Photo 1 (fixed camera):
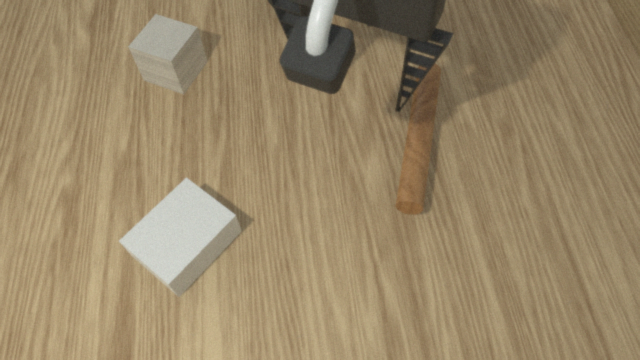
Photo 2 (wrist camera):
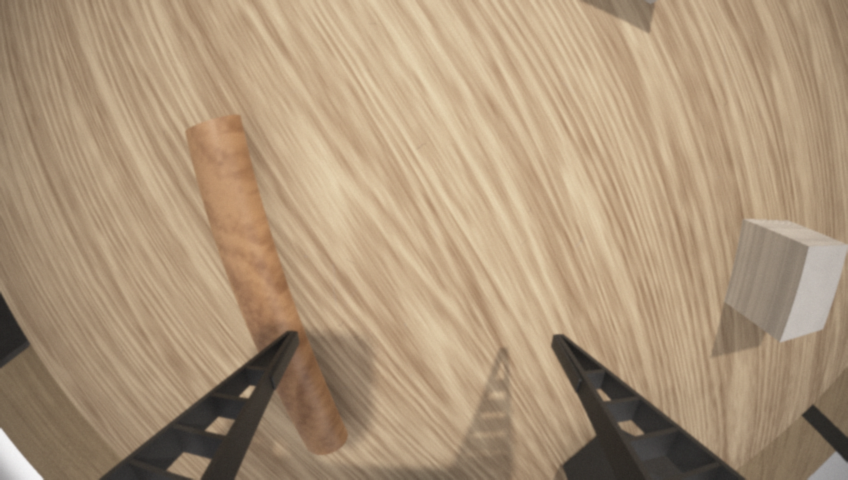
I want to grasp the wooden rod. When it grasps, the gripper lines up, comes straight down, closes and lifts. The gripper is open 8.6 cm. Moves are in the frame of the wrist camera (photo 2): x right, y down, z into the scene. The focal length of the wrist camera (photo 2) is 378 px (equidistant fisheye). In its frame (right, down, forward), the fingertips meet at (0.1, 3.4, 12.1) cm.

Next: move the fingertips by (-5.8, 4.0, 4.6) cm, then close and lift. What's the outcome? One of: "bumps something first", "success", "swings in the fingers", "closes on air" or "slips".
success

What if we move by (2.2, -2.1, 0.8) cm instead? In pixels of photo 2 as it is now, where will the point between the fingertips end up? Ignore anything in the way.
(489, 275)

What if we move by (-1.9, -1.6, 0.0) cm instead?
(366, 294)
